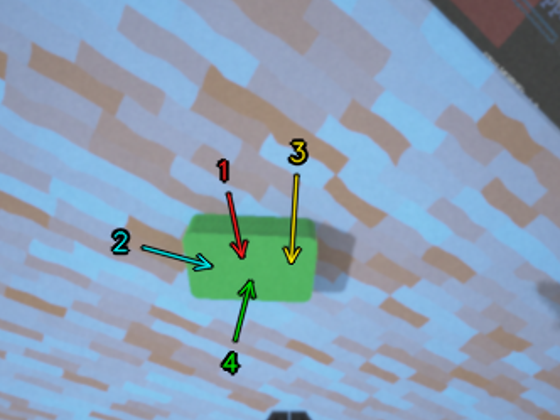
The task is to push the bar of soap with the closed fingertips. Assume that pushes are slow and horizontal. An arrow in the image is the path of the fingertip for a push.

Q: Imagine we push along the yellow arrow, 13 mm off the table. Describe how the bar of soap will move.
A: It slides, and turns clockwise by about 30° (seen from above).
